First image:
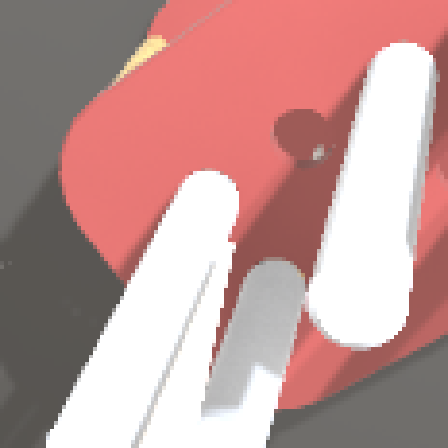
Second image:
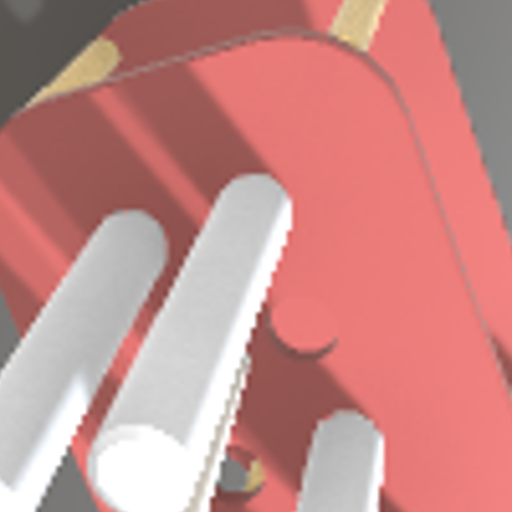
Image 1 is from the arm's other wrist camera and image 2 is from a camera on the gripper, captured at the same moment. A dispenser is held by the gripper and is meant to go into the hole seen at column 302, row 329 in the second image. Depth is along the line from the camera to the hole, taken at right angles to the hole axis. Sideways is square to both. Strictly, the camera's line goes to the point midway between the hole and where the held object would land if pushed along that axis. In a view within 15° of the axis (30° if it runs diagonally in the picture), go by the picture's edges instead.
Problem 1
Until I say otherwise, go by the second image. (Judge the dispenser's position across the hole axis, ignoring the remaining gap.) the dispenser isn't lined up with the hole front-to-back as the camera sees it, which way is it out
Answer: forward, toward the camera
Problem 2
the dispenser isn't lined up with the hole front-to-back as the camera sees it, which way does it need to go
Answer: back, away from the camera
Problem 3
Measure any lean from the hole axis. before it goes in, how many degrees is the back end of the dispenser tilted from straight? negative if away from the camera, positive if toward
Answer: -1.9°
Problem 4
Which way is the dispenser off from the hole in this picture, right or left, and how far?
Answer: Left, 4.9 mm
